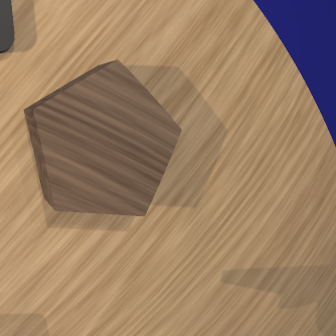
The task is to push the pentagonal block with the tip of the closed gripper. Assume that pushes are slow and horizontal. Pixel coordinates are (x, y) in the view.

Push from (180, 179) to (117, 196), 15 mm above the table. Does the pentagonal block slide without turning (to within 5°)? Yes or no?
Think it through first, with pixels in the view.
In the view, it goes mostly left.
The center of mass is at (101, 143).
The push's line passes below the center of mass.
Pushing left, below the center of mass, turns it clockwise.
Answer: No
